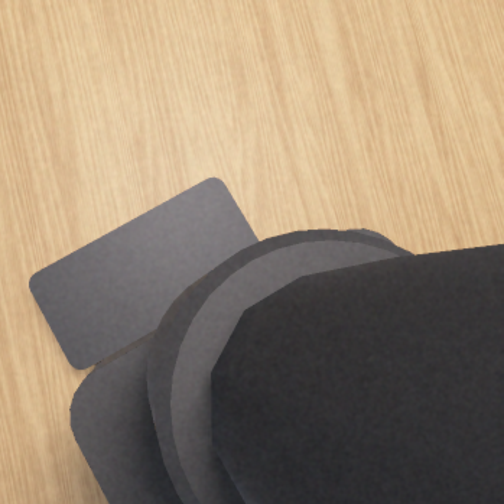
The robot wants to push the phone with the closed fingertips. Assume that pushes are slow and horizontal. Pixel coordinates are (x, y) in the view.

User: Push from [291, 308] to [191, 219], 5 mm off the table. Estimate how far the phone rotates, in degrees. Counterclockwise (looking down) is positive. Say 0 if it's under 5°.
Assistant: 31
